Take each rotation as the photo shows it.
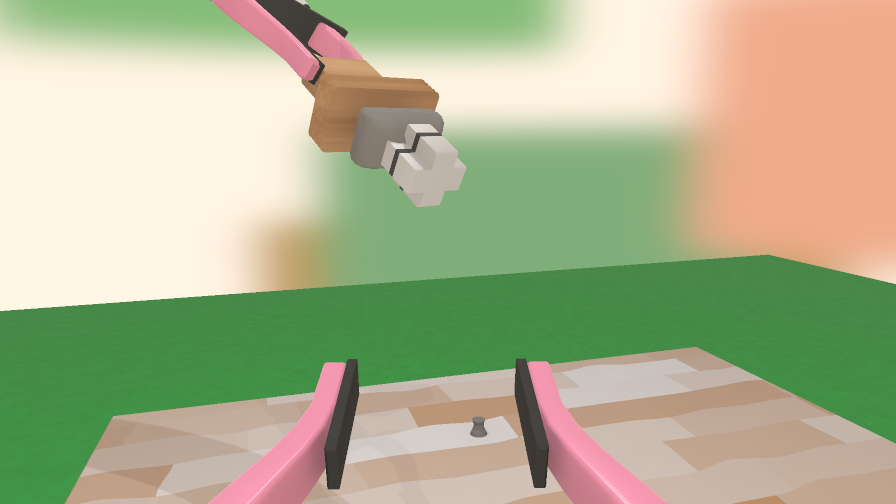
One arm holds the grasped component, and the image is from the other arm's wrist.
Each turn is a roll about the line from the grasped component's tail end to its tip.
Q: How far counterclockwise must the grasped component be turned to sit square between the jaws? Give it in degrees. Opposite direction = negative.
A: -20.6
